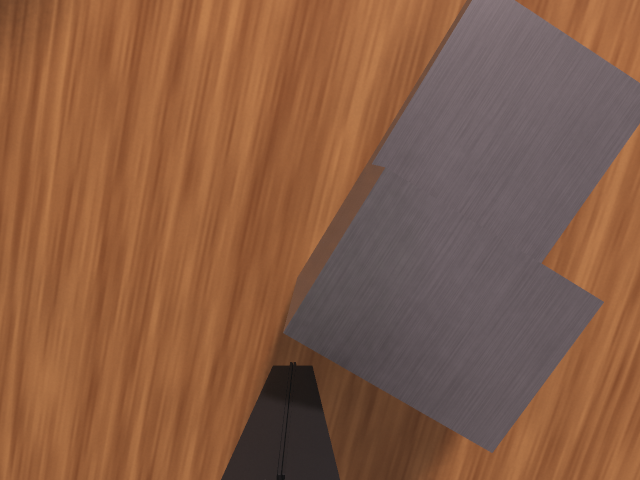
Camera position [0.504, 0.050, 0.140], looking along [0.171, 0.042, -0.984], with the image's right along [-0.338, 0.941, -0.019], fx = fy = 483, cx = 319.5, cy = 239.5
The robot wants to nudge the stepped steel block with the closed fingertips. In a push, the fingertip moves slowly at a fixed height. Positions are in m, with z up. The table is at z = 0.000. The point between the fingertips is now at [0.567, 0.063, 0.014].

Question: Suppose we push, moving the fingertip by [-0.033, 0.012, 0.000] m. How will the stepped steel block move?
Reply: It slides along with almost no turn.
